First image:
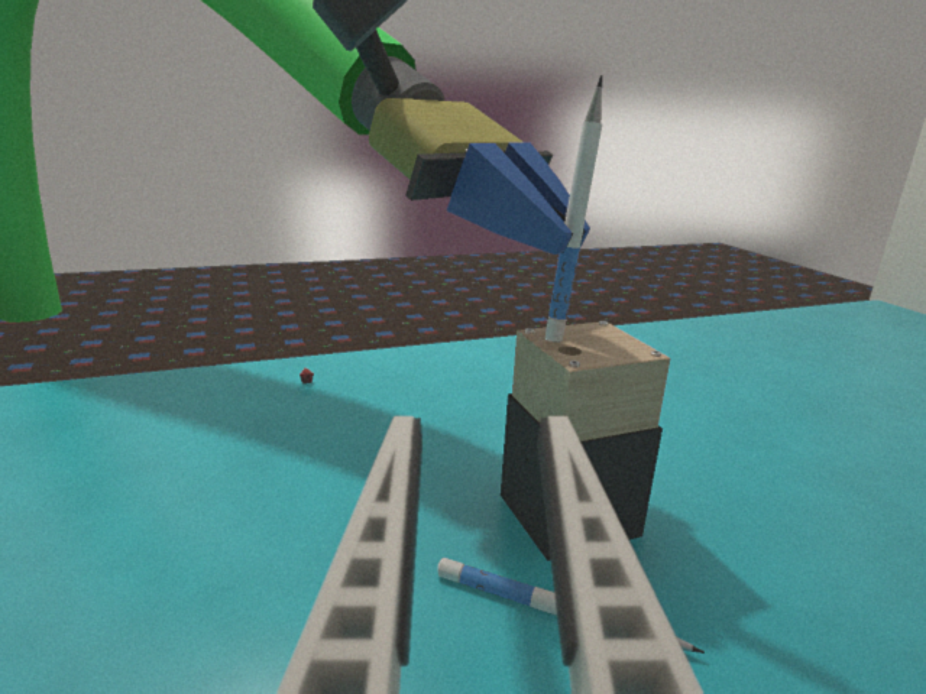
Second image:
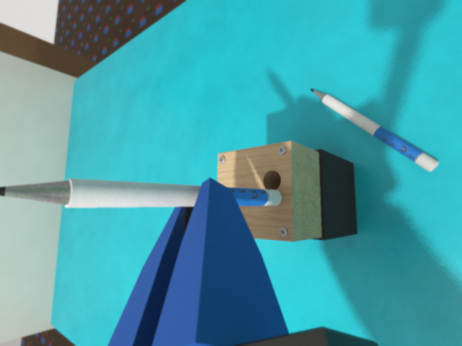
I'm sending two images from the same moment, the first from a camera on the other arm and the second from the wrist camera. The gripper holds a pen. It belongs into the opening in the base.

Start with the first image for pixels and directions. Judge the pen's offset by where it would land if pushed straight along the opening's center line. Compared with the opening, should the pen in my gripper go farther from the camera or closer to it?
It should go closer to the camera.
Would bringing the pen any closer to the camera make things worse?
No
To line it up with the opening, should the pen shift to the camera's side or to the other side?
the camera's side
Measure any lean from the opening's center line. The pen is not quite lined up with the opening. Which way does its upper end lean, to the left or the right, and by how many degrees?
To the right, 4°
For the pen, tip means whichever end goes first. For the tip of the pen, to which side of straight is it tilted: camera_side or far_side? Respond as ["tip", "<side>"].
["tip", "camera_side"]
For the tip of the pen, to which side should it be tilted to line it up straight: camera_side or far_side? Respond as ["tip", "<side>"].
["tip", "far_side"]
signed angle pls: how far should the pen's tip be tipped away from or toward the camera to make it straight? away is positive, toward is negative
+4°
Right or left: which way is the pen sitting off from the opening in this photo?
left
